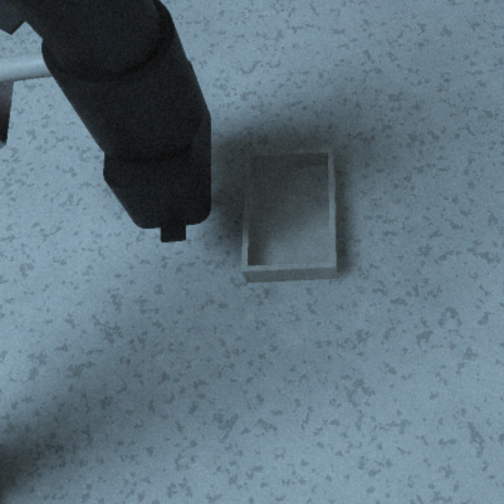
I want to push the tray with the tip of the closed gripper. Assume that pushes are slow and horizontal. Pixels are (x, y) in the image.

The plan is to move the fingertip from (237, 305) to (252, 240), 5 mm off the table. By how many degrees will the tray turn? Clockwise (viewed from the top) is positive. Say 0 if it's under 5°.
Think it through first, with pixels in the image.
In the image, it goes mostly up.
The center of mass is at (291, 216).
The push's line passes left of the center of mass.
Pushing up, left of the center of mass, turns it clockwise.
Answer: 19
